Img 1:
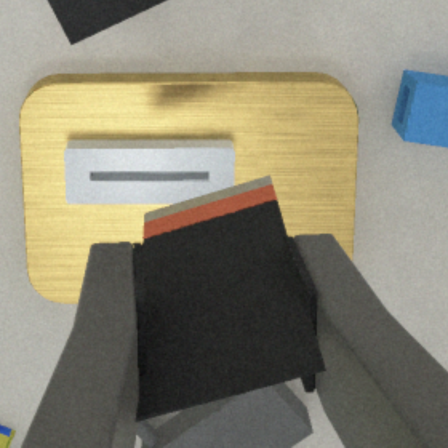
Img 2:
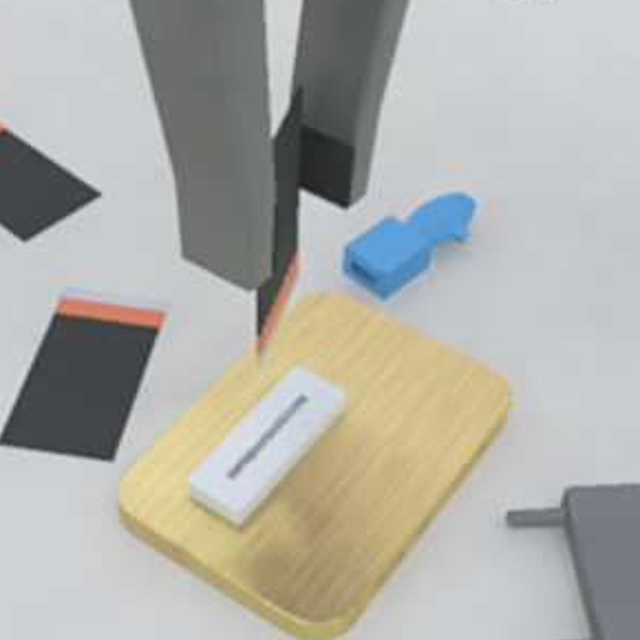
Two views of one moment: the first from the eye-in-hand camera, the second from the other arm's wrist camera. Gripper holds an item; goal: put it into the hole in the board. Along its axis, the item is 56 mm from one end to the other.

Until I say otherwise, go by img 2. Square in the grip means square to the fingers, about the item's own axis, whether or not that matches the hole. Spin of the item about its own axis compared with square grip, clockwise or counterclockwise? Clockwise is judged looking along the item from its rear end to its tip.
Counterclockwise
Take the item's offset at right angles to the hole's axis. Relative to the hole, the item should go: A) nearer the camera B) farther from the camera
A
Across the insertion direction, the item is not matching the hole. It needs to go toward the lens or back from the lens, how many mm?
Toward the lens, 15.4 mm.
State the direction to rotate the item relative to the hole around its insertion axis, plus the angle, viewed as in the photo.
clockwise, 19°
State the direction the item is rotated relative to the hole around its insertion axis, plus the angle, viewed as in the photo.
counterclockwise, 19°
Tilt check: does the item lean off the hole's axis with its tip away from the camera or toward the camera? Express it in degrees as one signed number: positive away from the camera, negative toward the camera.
+1
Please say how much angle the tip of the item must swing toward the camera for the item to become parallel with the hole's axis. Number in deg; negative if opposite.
+1
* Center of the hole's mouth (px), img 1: [149, 176]
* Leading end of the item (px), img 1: [207, 196]
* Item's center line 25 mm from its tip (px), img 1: [214, 264]
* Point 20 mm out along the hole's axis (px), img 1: [147, 217]
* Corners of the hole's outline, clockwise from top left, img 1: [90, 172], [209, 172], [209, 180], [90, 181]
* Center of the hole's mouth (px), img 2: [268, 434]
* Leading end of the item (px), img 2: [277, 320]
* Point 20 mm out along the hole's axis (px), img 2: [268, 379]
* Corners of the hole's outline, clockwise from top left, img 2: [301, 392], [310, 397], [233, 479], [224, 474]
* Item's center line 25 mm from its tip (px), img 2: [278, 241]
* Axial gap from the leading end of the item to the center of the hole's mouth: 23.5 mm
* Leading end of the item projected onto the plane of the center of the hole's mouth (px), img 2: [277, 386]
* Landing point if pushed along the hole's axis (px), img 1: [202, 150]
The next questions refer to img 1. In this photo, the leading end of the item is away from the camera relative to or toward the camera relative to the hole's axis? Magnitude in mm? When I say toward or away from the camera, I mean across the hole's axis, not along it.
Toward, 7.1 mm
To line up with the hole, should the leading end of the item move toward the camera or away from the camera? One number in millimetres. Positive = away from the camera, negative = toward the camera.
+7.1
